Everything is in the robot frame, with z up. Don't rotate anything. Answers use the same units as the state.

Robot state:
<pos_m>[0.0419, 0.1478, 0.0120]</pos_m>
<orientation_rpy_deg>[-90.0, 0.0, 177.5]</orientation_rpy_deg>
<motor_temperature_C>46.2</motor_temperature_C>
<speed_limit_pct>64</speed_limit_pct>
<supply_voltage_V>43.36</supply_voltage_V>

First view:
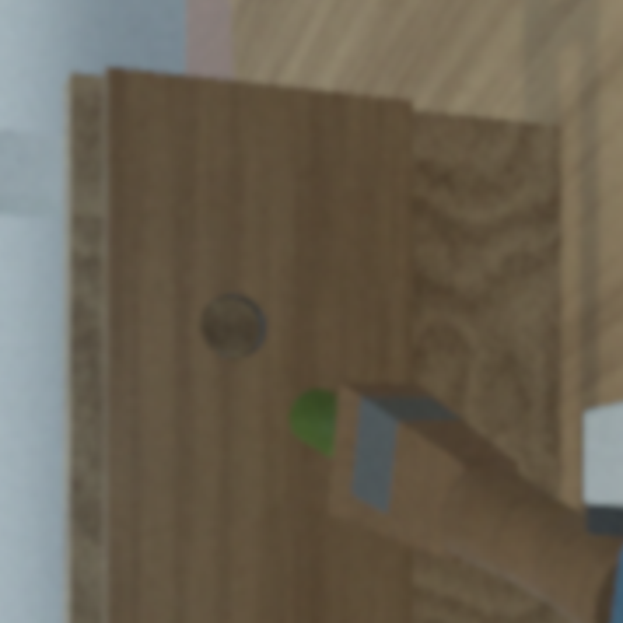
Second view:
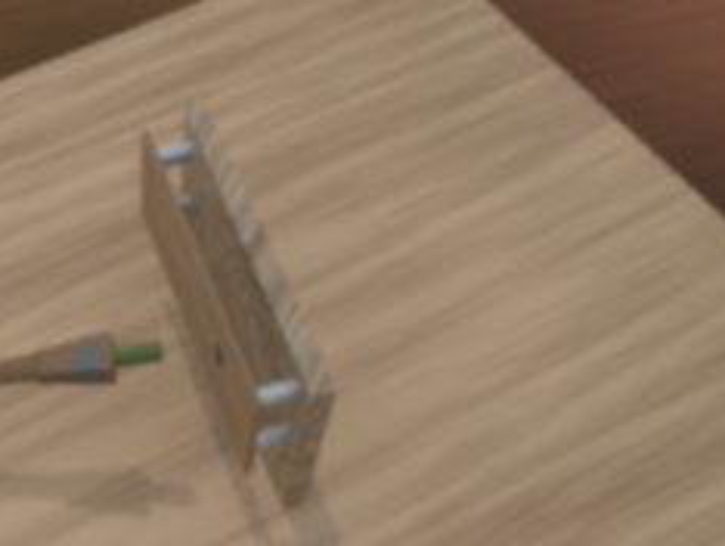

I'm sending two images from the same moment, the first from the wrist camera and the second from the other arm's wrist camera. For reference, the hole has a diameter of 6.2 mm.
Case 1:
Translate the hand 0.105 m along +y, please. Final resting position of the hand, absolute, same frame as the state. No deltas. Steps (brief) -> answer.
Now at [0.0419, 0.1478, 0.0120]
Move by [0.0000, 0.1050, 0.0000]
x: 0.0419 + 0.0000 = 0.0419
y: 0.1478 + 0.1050 = 0.2528
z: 0.0120 + 0.0000 = 0.0120
So: [0.0419, 0.2528, 0.0120]
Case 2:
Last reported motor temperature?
46.2 C
